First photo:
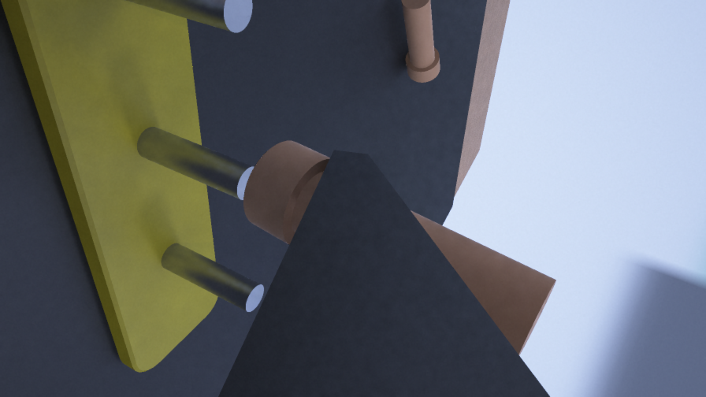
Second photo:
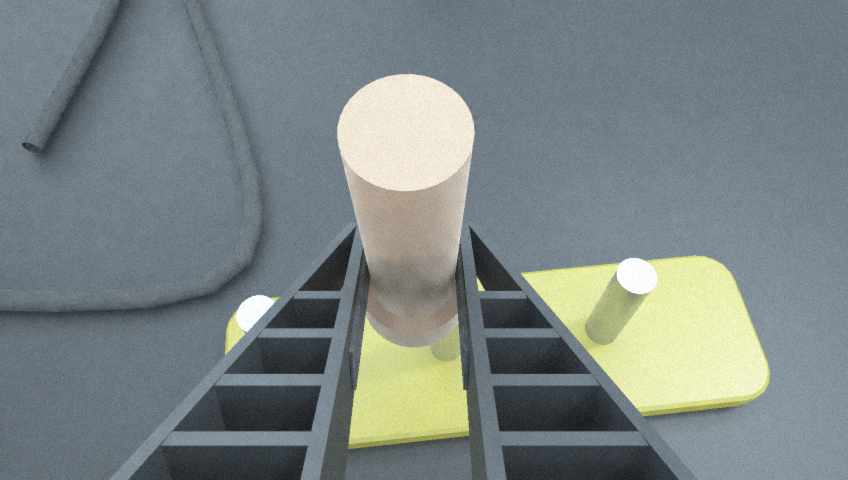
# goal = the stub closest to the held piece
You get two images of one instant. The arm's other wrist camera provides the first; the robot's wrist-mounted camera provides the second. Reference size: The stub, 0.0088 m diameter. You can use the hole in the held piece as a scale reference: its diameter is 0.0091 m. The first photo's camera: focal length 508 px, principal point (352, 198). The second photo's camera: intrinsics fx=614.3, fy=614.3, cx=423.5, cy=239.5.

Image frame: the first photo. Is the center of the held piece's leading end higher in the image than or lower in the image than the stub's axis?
Higher
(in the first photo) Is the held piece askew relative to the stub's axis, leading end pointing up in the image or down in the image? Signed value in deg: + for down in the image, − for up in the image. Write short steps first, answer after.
Leading end at (275, 183)
50 mm back along its center line: (484, 291)
If it were straight, that would be at (495, 272)
The difference has a component of 21.2 px down in the image
At about 5.45 px/mm, that's 21.2 / 5.45 = 3.9 mm
Its tail end leans asin(3.9 / 50) = 4° that way, so its leading end points up in the image
Final answer: -4
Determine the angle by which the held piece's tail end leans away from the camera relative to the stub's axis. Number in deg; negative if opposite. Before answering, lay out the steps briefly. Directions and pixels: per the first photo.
If it were straight, the held piece would be seen about 62° from end-on
It's seen about 57° from end-on
Its tail end leans 62 - 57 = 5° toward the camera, so its leading end points away from the camera
Final answer: -5
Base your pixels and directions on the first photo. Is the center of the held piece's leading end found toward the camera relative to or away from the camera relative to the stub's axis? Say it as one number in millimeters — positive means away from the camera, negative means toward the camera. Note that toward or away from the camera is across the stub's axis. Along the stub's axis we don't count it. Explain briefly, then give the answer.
The first photo: leading end at (275, 183), stub at (248, 183)
The second photo: leading end at (414, 297), stub at (449, 294)
Let g be the gap along the axis, d the offset away from the first photo's camera, and s the offset downward in the first photo
s ≈ -2.4 mm
In the first photo it looks 5.4 mm out along the axis: 0.86 g + 0.52 d + 0.01 s = 5.4
In the second photo it looks -6.9 mm across the axis (right is positive): 0.53 d + 0.85 s = -6.9
Solving: g = 11.9 mm, d = -9.2 mm
Final answer: -9.2
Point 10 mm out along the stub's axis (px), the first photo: (282, 197)
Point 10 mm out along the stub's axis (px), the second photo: (450, 274)
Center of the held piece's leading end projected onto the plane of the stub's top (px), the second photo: (415, 319)
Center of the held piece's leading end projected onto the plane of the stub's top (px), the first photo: (232, 166)
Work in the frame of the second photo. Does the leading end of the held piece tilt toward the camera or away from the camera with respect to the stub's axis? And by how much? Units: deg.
Away, 7 degrees
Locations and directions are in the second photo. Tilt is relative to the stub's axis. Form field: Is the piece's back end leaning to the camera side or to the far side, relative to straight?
The back end leans 7° to the camera side.
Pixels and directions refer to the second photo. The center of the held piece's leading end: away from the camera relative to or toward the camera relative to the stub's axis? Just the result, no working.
Toward
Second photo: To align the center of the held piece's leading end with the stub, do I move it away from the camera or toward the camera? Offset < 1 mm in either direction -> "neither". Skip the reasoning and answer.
Away
